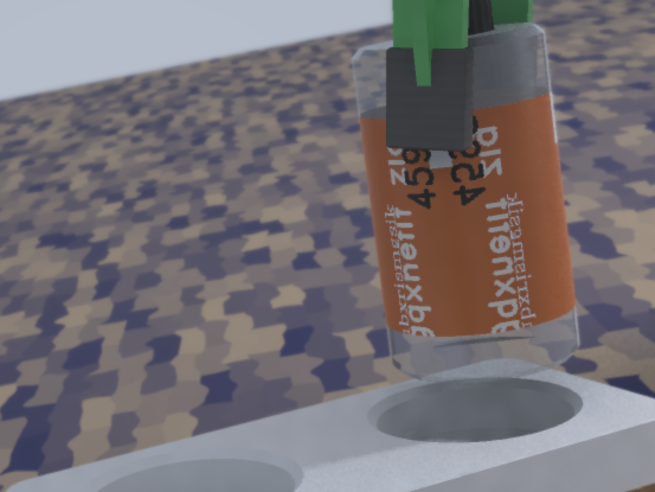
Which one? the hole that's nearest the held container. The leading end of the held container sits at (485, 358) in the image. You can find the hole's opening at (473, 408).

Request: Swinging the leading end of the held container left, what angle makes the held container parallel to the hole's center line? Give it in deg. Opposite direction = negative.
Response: 1

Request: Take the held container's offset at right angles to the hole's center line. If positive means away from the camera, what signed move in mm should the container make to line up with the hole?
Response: -9.9 mm

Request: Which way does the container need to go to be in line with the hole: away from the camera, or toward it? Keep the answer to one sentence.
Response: It needs to go toward the camera.

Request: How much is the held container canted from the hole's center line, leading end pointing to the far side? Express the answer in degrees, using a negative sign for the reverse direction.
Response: -1
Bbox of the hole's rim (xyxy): [376, 380, 573, 439]
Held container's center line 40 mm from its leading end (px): (465, 195)
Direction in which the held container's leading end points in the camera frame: [0.15, 0.98, 0.16]
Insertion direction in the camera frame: [0.13, 0.98, 0.17]

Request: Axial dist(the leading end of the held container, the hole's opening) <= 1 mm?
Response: No
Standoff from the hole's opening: 9.0 mm
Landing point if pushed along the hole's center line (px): (488, 394)
